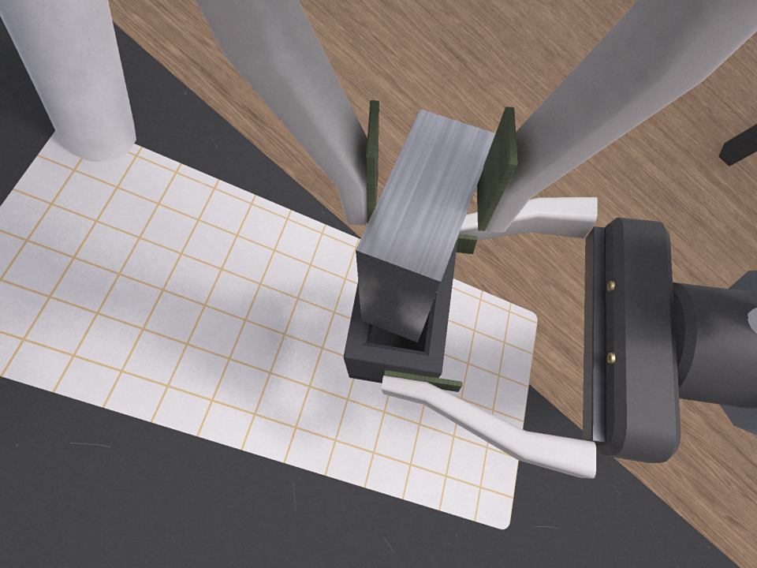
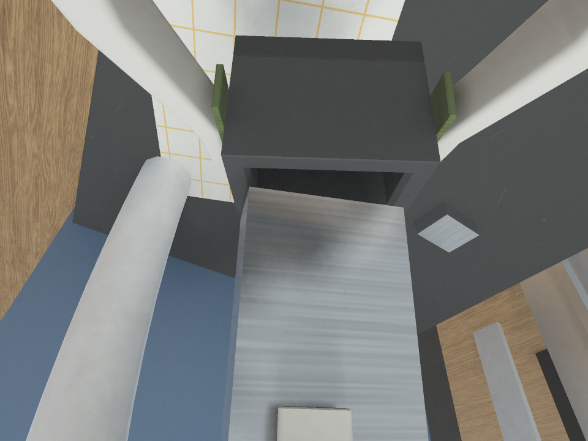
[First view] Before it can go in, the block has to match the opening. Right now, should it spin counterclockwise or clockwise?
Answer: counterclockwise
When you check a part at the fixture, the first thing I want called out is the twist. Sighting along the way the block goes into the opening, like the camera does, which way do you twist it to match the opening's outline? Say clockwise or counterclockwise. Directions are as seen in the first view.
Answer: counterclockwise
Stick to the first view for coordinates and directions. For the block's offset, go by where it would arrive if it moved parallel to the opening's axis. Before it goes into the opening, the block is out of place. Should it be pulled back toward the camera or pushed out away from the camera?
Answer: Pulled back
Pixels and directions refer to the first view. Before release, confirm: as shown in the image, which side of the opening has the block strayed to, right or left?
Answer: Right
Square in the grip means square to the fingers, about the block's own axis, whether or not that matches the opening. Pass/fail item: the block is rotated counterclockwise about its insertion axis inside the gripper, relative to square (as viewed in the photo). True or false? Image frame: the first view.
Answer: False
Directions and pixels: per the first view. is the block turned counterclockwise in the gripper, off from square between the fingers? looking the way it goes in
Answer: no
